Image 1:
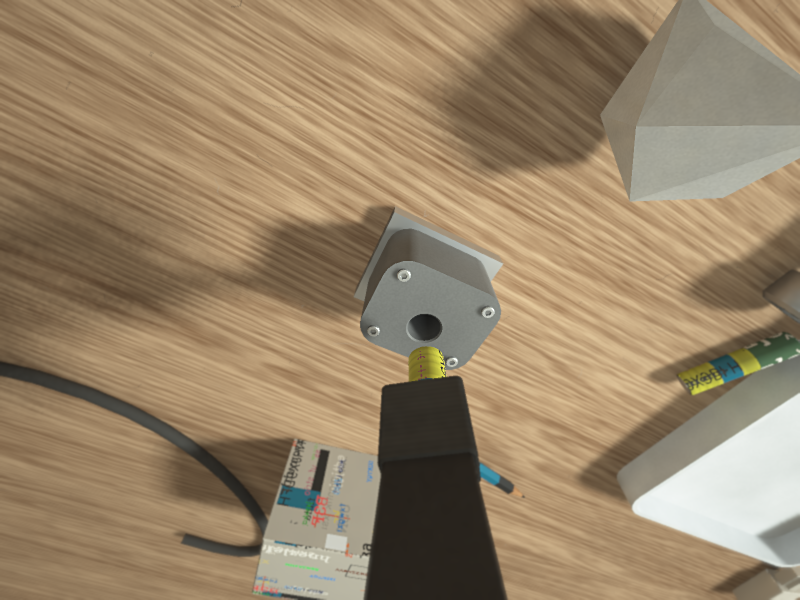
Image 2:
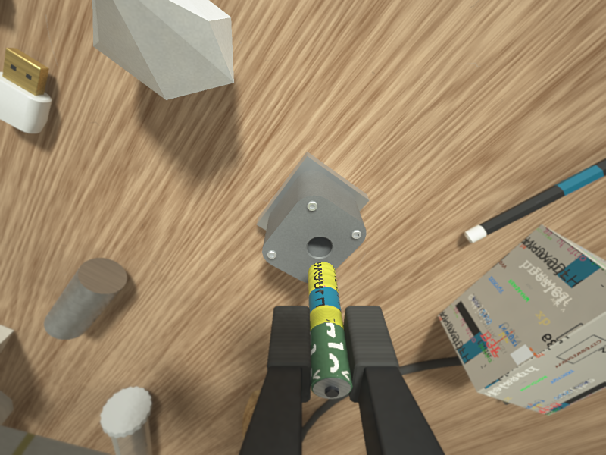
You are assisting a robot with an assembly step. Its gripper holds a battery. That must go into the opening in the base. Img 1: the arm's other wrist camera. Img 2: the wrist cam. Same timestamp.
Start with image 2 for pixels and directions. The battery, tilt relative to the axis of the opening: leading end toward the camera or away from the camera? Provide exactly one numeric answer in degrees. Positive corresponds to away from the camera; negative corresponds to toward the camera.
0

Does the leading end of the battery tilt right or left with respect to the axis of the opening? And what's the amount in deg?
0°

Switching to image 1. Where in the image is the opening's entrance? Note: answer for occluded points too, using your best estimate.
(424, 328)

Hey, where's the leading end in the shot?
(426, 359)

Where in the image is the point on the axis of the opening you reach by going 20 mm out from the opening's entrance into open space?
(426, 370)

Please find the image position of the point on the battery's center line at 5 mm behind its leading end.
(426, 371)

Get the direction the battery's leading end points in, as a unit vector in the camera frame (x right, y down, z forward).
[0.02, -0.52, 0.86]

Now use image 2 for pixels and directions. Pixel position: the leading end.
(321, 271)

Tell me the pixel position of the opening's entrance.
(319, 248)

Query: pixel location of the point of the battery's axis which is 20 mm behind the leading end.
(325, 313)

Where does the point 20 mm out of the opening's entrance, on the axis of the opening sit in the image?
(322, 280)

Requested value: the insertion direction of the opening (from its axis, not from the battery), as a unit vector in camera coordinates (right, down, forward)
[0.00, -0.53, 0.85]

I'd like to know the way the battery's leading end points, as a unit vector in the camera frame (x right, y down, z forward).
[0.00, -0.53, 0.85]

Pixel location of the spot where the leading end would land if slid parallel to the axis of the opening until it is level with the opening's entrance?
(319, 247)

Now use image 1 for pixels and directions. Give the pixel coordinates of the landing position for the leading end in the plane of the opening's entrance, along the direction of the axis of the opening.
(424, 328)
